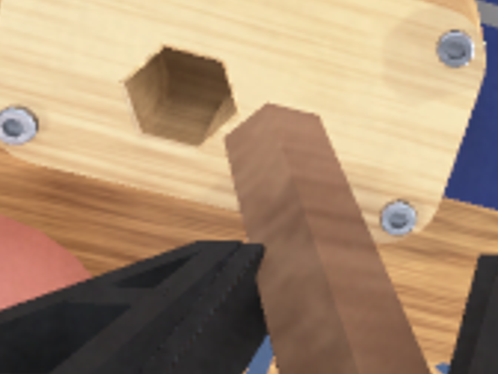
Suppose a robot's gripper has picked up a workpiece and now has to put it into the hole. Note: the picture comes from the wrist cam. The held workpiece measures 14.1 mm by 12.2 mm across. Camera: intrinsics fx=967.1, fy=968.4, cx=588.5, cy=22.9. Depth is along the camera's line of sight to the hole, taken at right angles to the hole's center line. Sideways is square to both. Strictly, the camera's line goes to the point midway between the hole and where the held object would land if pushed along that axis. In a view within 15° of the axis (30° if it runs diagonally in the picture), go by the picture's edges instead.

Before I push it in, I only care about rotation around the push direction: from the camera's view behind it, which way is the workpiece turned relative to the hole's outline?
Clockwise

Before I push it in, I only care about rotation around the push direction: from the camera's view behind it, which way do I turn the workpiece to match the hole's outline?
Counterclockwise

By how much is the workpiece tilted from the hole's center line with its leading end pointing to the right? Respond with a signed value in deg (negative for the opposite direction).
-16

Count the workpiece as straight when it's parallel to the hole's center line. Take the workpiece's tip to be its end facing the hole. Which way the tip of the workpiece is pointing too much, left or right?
It points too much to the left.
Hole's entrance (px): (181,99)
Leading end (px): (276,149)
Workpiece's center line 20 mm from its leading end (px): (302,229)
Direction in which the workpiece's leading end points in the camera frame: [-0.42, -0.35, 0.84]
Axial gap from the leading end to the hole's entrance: 15.6 mm
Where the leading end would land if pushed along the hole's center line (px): (291,105)
